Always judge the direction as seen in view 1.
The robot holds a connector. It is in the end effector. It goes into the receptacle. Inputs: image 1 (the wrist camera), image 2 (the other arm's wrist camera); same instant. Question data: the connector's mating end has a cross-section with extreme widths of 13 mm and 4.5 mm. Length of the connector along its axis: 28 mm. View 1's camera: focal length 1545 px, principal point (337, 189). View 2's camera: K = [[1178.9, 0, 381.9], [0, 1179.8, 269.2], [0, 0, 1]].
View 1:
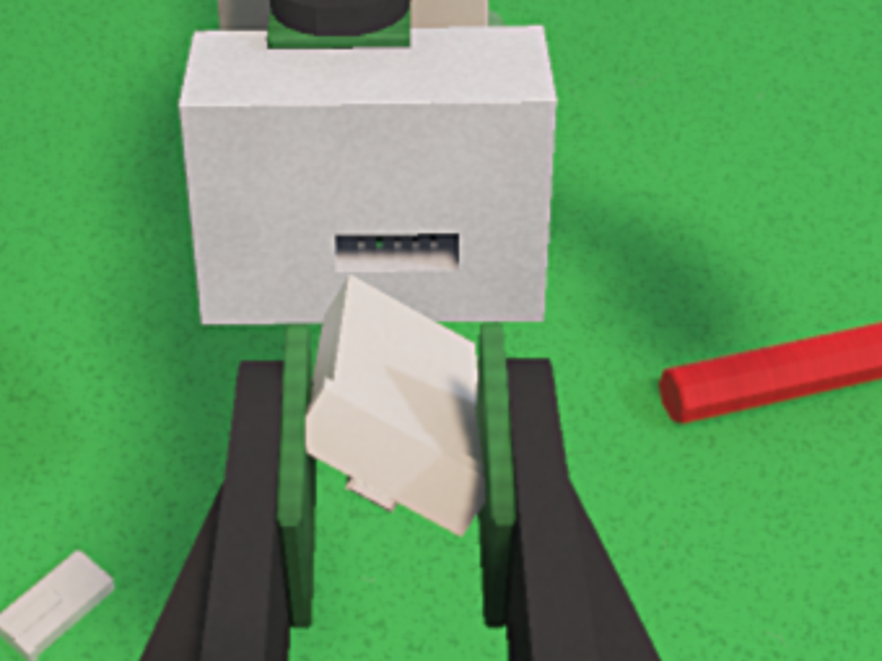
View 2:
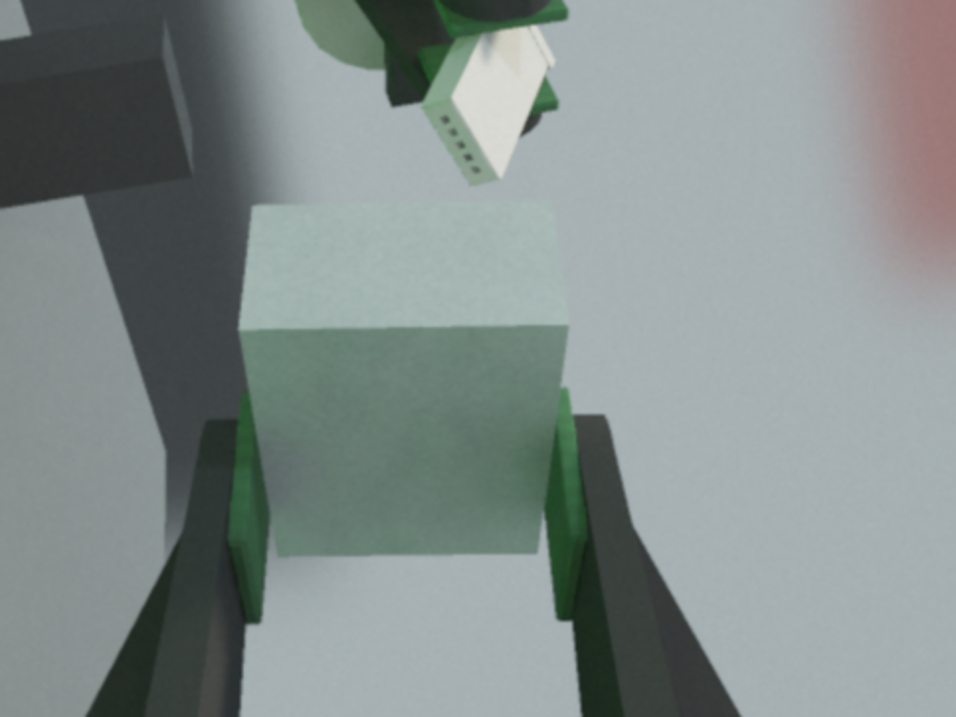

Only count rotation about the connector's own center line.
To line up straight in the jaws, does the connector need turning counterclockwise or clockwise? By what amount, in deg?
counterclockwise, 31°
